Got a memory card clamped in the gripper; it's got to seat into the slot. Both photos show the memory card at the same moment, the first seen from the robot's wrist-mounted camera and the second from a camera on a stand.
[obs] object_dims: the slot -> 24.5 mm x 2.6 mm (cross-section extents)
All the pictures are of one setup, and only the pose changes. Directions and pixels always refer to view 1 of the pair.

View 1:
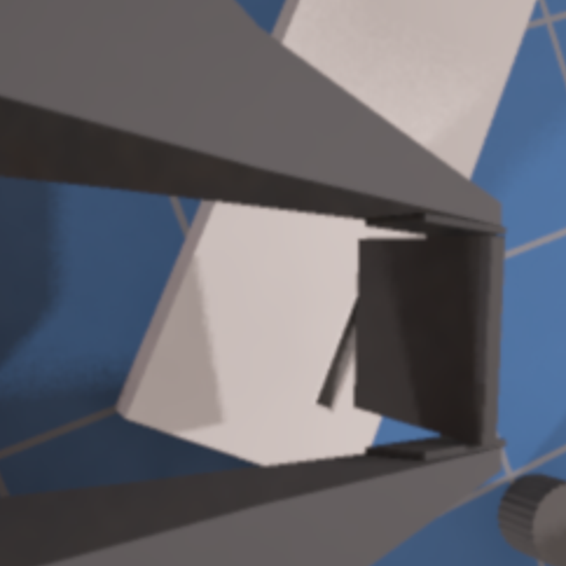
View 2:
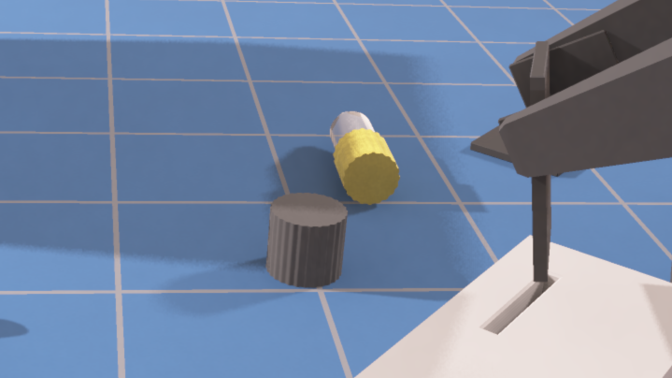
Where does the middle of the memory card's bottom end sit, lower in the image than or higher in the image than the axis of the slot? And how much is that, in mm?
higher, 1.1 mm
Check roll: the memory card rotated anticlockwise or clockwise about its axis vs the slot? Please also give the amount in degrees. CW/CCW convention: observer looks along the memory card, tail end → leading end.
anticlockwise, 22°
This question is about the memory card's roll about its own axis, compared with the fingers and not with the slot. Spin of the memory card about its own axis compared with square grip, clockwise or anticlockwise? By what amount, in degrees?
0°
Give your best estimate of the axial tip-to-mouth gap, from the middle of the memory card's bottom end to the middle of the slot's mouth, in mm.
9.7 mm

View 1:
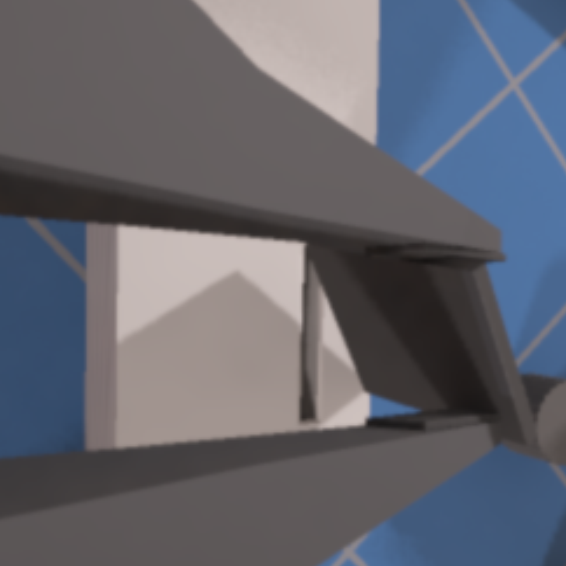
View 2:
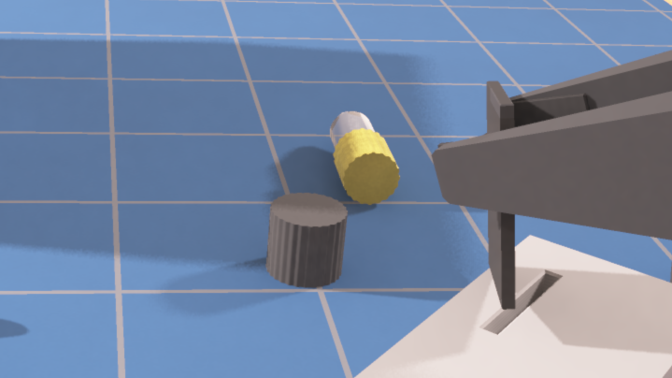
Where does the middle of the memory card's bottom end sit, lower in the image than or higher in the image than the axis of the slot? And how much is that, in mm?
higher, 2.6 mm
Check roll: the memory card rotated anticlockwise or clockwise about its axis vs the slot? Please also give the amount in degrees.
anticlockwise, 30°
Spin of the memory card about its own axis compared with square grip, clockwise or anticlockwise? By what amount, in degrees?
anticlockwise, 32°
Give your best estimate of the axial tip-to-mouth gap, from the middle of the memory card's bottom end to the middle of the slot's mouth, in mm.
2.5 mm

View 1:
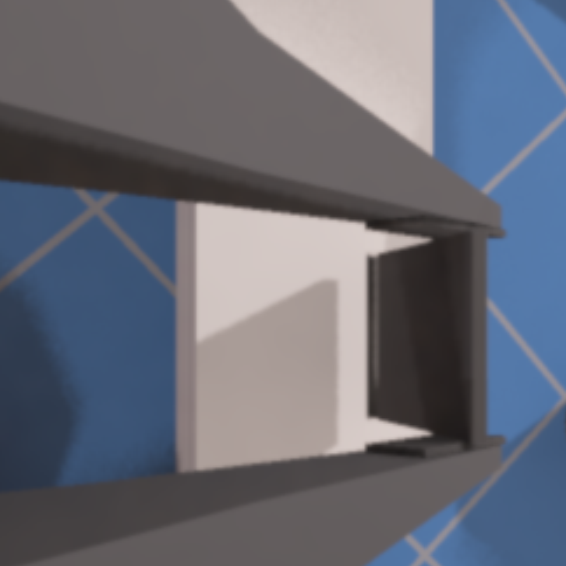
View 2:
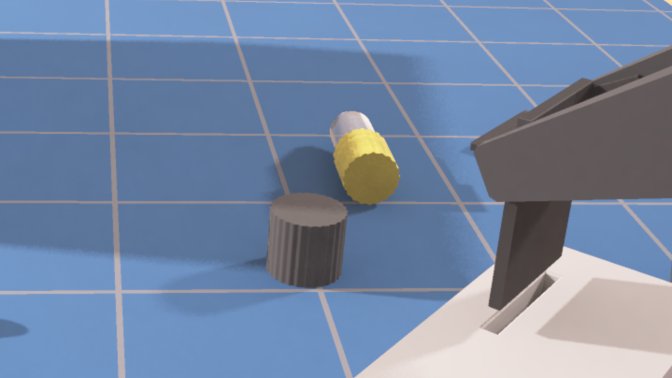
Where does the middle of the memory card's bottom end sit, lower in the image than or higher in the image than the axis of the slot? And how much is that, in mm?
0.0 mm
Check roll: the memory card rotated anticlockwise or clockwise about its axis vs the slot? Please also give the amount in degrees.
0°
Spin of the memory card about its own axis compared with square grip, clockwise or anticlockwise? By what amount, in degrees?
0°
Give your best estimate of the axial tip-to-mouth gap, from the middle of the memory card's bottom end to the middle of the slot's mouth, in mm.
3.6 mm
